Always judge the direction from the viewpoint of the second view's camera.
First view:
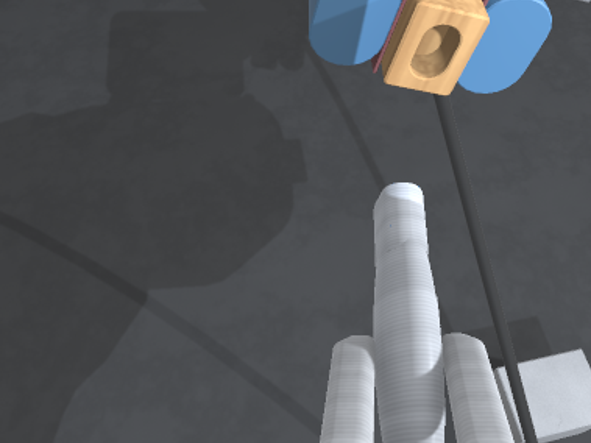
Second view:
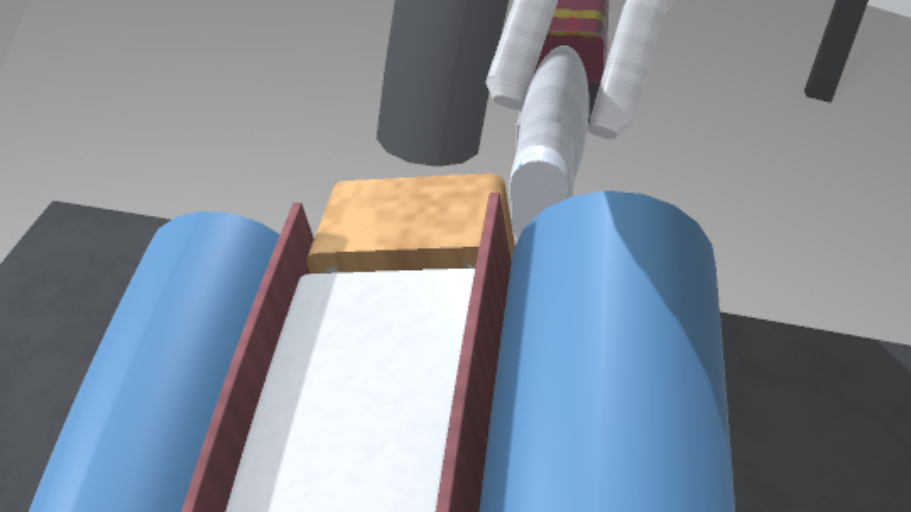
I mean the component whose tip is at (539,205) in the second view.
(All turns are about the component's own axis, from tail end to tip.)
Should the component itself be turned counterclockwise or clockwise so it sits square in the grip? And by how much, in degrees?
clockwise, 17.4°

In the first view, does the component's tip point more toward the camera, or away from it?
away

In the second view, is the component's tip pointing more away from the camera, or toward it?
toward
